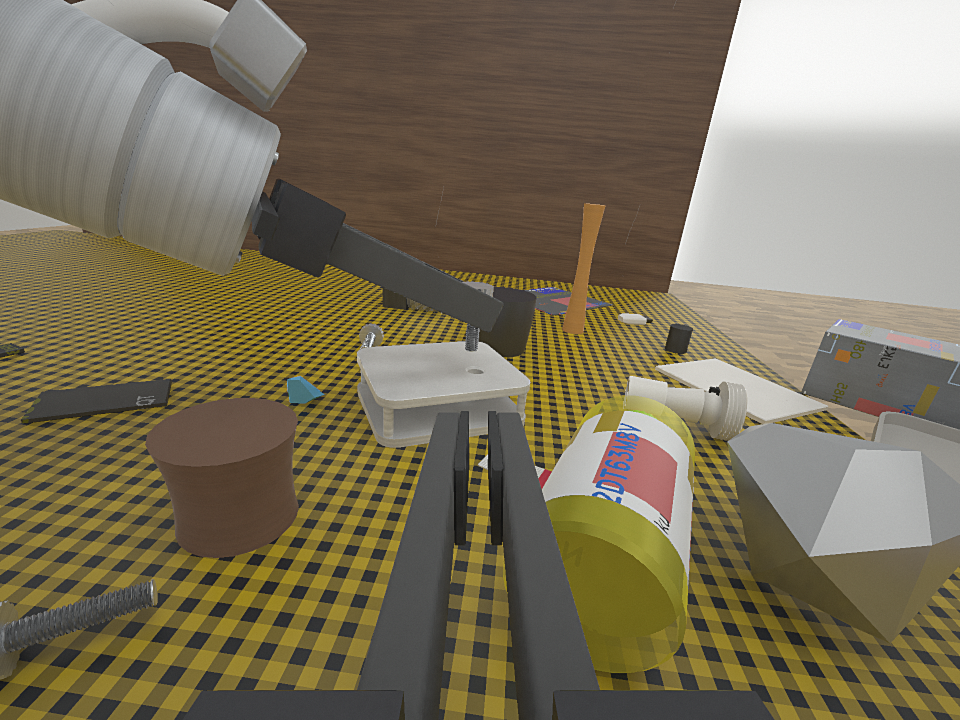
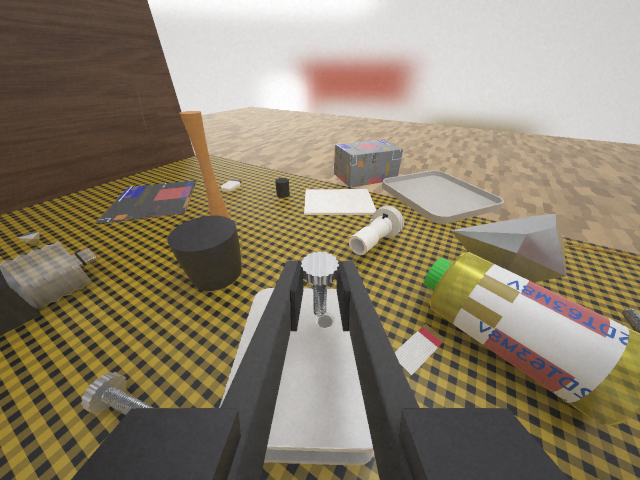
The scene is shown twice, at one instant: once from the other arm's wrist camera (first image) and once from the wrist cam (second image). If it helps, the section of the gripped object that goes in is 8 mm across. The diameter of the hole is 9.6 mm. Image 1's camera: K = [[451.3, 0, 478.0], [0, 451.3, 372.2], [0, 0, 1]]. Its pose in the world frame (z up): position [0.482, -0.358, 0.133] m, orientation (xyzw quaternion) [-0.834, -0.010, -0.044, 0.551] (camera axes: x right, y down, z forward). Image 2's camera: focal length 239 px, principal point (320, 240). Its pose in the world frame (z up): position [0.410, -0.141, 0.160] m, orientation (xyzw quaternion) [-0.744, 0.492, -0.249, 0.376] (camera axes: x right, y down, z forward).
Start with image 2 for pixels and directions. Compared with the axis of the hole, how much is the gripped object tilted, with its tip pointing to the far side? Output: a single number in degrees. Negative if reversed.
0
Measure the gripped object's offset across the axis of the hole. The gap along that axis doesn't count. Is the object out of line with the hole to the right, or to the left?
left
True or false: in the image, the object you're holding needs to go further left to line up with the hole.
False
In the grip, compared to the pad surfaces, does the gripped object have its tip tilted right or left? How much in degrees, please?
0°
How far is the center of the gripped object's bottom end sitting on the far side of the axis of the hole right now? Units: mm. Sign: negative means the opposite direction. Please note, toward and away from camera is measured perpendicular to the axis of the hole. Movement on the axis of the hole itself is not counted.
-3
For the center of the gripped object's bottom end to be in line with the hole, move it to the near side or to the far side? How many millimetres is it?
far side, 3 mm
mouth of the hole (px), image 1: (475, 369)
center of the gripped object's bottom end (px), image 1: (471, 349)
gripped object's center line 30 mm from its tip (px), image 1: (475, 300)
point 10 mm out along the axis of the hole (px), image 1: (477, 354)
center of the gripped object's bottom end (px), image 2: (319, 311)
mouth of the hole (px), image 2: (325, 319)
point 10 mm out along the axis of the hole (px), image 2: (325, 310)
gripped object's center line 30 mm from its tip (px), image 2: (319, 275)
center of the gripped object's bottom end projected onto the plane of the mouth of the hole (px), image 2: (319, 323)
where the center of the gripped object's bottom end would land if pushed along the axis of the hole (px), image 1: (469, 368)
